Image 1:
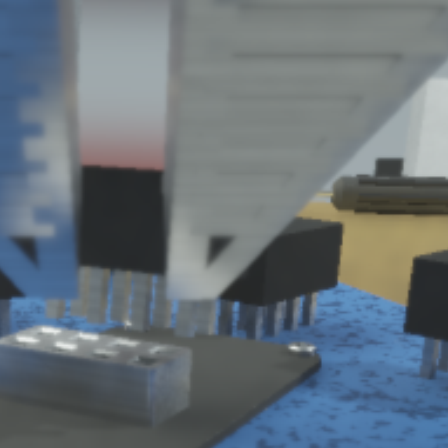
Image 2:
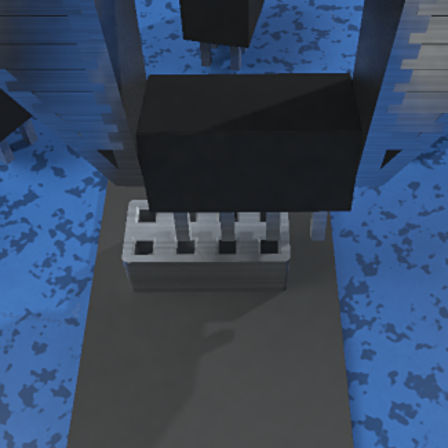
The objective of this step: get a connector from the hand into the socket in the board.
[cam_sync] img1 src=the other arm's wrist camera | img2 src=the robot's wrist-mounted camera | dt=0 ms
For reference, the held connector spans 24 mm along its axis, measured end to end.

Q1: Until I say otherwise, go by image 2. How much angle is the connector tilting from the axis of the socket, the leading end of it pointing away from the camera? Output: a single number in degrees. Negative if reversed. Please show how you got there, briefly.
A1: Leading end at (250, 221)
20 mm back along its center line: (249, 124)
If it were straight, that would be at (250, 136)
The difference has a component of 12.3 px further from the camera
At about 4.36 px/mm, that's 12.3 / 4.36 = 2.8 mm
Its back end leans asin(2.8 / 20) = 8° that way, so its leading end points nearer to the camera
So: -8

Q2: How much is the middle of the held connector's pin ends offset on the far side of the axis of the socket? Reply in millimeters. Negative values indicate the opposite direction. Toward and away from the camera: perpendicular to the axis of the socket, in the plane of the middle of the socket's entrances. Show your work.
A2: Image 2: leading end at (250, 221), socket at (207, 229)
Image 1: leading end at (128, 325), socket at (92, 345)
Let g be the gap along the axis, d the offset away from image 2's camera, and s the offset to the right in image 2
s ≈ 8.3 mm
In image 2 it looks 0.7 mm out along the axis: 0.65 g + 0.76 d - 0.04 s = 0.7
In image 1 it looks 3.4 mm out along the axis: 0.97 g + 0.22 d - 0.11 s = 3.4
Solving: g = 5.1 mm, d = -3.0 mm
So: -3.0

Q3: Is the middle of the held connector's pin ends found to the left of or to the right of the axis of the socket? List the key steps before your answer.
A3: Leading end at (250, 221), socket at (207, 229)
Gap along the axis ≈ 5.1 mm
Pushed straight in, it lands at (250, 239)
Its miss has a component of 42.8 px to the right
Scale that way ≈ 5.18 px/mm
Offset = 42.8 / 5.18 = 8.3 mm
So: right
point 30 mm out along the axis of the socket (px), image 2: (195, 98)
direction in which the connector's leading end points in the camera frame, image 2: [0.01, 0.63, 0.78]
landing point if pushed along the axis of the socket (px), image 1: (128, 355)

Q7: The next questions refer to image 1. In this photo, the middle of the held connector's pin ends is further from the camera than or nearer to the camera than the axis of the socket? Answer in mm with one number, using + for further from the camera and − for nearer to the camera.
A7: -6.2
